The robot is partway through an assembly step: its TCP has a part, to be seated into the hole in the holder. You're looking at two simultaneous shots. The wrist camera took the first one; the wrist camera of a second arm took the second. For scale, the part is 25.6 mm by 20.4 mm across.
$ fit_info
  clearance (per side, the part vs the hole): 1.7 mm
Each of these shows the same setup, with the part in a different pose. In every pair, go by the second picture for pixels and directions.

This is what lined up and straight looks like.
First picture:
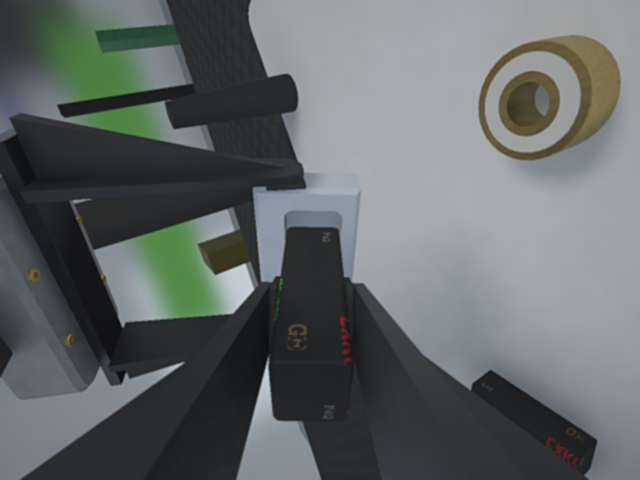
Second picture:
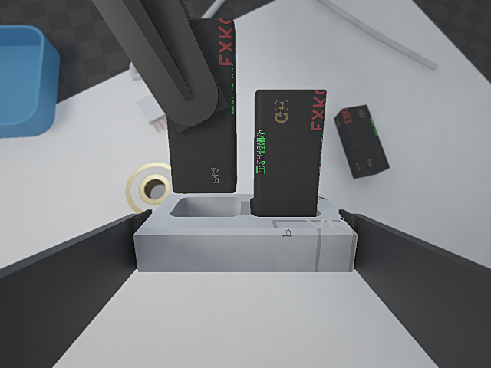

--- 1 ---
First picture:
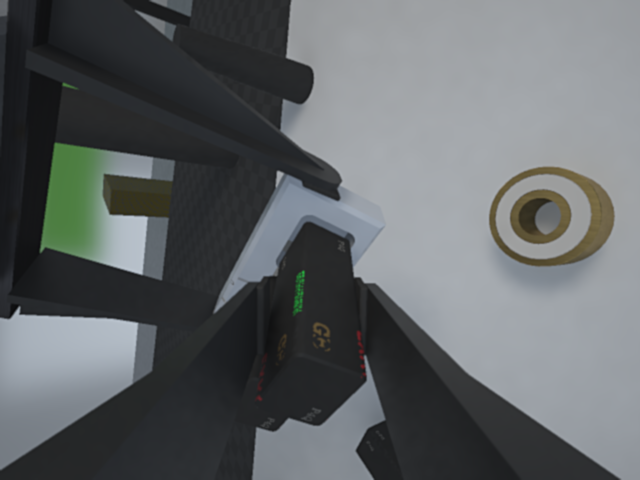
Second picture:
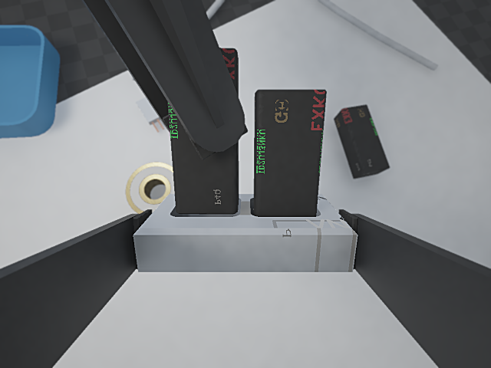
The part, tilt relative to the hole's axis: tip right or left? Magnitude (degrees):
0°

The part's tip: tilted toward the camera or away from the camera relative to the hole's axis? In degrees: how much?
0°

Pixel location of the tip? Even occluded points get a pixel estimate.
(209, 205)

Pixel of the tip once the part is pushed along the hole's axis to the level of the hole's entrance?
(209, 206)
